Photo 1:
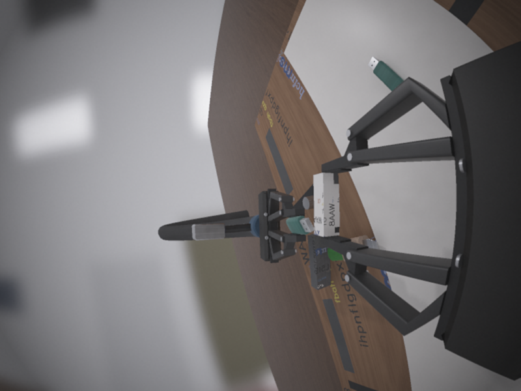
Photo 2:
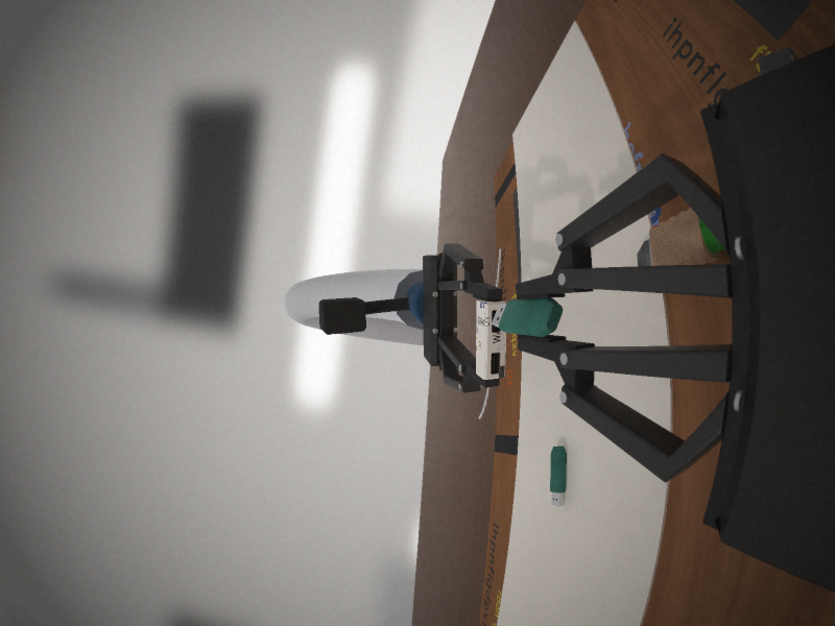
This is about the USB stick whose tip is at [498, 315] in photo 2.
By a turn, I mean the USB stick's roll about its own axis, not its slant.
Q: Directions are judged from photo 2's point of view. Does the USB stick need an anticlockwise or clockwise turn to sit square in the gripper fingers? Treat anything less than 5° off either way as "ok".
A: Anticlockwise
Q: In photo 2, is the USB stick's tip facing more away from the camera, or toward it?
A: Away
